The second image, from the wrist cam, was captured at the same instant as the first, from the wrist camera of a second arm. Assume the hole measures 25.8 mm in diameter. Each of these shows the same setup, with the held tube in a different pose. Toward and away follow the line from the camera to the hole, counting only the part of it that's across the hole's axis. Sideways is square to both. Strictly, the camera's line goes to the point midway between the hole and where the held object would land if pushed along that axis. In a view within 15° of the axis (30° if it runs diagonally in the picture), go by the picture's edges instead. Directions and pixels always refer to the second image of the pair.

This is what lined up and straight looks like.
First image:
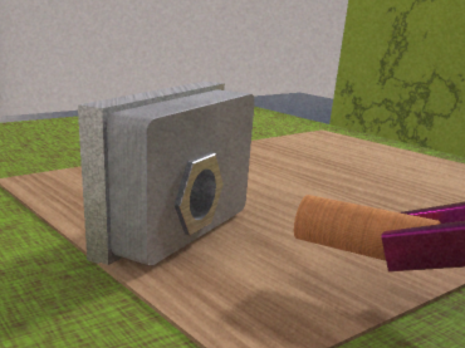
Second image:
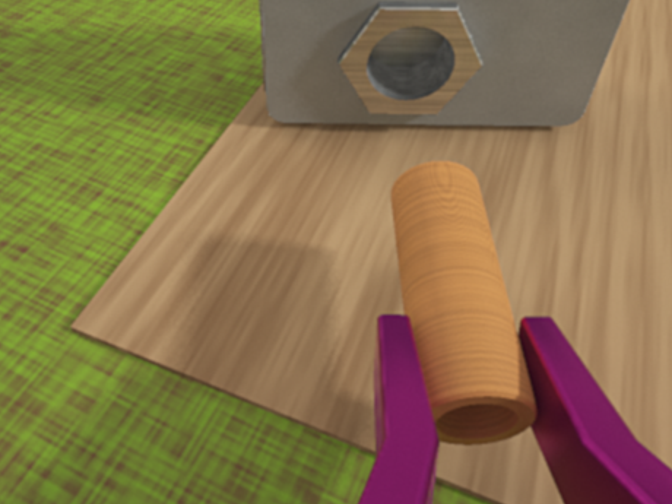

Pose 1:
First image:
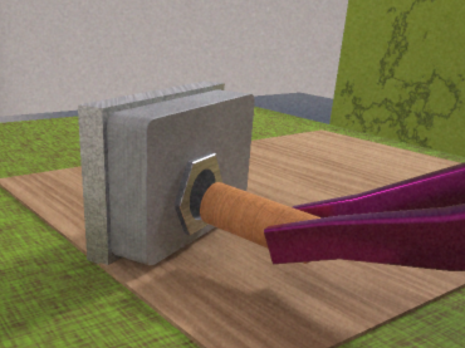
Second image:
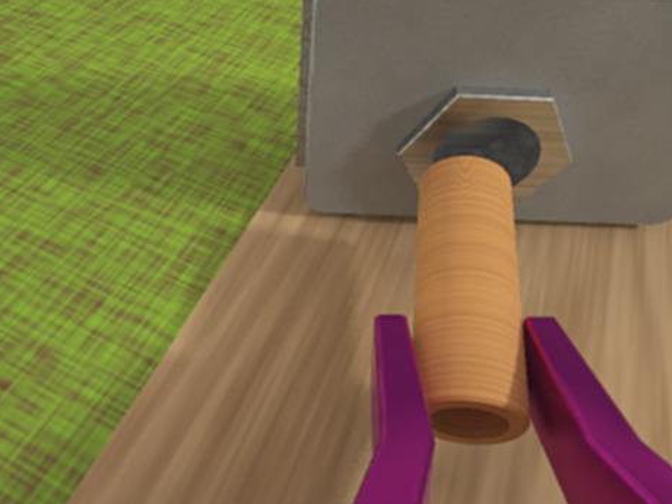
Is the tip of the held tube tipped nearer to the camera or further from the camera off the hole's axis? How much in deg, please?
Nearer, 0.5 deg
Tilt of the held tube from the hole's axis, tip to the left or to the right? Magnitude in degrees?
Right, 9.0 deg
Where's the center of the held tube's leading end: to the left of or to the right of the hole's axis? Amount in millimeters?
Left, 6.3 mm
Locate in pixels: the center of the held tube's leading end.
(464, 187)
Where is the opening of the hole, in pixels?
(485, 158)
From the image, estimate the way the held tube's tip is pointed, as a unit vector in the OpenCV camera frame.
[0.15, -0.74, 0.66]

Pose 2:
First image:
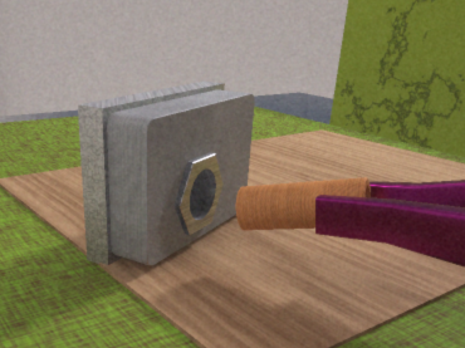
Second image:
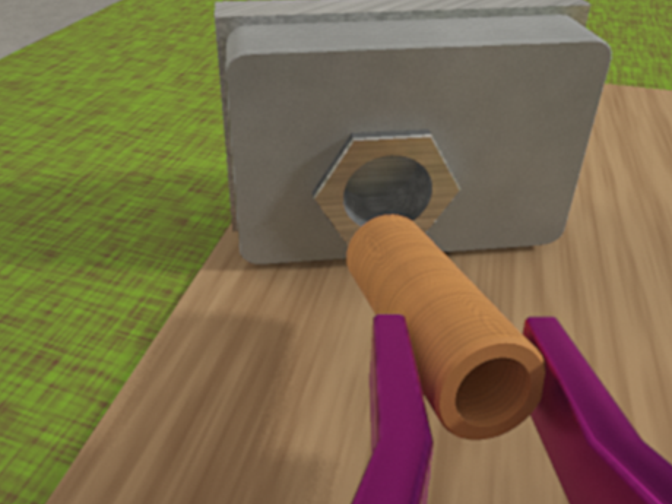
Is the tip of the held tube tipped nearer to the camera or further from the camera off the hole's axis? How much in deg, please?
Further, 10.4 deg
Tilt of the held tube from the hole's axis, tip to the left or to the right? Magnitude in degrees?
Left, 10.6 deg
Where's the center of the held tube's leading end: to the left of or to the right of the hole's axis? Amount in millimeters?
Left, 5.5 mm
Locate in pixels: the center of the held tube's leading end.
(386, 253)
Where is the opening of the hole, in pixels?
(388, 194)
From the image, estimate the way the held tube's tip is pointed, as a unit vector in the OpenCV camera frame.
[-0.22, -0.32, 0.92]

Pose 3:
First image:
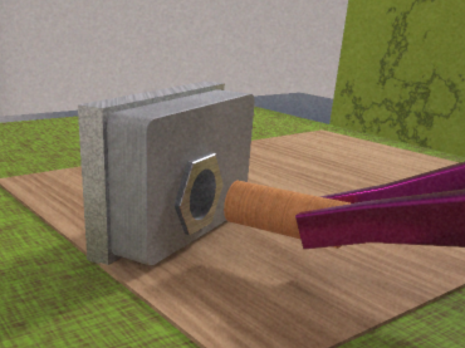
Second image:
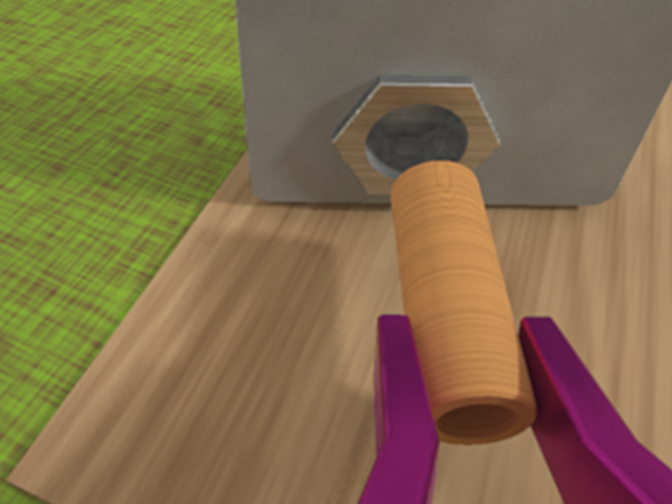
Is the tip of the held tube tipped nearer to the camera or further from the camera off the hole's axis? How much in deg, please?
0.0 deg
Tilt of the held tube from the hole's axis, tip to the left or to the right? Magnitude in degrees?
0.0 deg
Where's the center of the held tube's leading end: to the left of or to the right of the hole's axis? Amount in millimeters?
Right, 2.2 mm
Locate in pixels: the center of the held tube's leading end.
(434, 193)
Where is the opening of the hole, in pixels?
(416, 144)
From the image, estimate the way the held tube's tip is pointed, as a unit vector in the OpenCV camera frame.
[0.01, -0.70, 0.71]
